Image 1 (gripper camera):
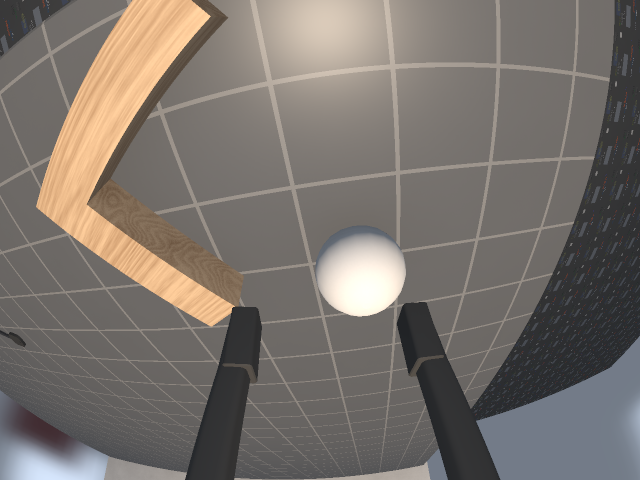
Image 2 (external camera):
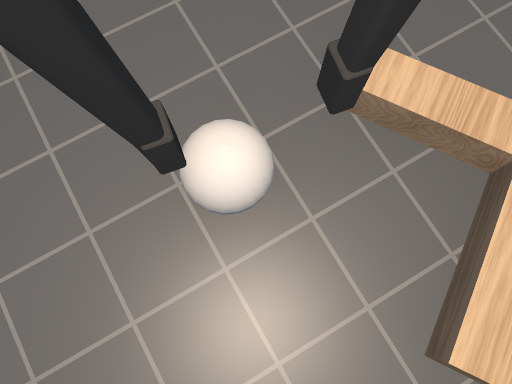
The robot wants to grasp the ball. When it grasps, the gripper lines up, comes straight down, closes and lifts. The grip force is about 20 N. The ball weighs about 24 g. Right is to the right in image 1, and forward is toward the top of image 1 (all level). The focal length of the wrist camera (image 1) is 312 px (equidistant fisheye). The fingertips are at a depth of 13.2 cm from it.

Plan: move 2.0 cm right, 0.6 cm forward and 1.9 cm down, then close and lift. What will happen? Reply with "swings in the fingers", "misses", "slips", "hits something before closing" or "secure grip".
secure grip

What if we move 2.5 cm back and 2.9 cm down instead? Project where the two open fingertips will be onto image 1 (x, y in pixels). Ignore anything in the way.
(271, 302) and (380, 299)

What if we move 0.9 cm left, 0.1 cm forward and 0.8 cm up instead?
(236, 332) and (382, 329)
